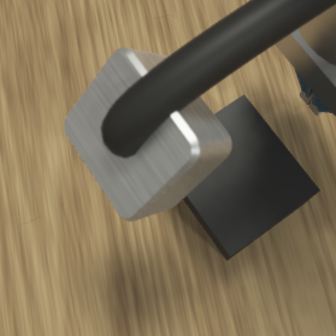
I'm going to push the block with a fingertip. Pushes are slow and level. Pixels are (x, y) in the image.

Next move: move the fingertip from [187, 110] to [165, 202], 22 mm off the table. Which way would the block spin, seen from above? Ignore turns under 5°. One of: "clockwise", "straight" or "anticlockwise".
anticlockwise
